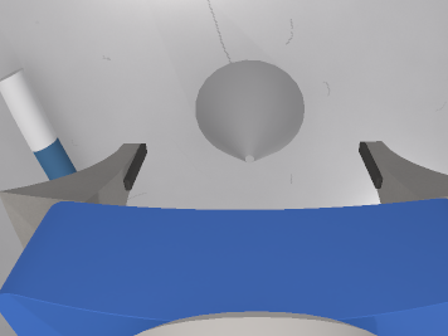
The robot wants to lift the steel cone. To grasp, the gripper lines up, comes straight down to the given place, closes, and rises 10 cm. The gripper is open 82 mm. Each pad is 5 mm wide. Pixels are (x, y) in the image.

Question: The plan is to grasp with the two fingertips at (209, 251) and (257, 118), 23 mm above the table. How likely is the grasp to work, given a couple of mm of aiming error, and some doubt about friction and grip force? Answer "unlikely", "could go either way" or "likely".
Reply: could go either way
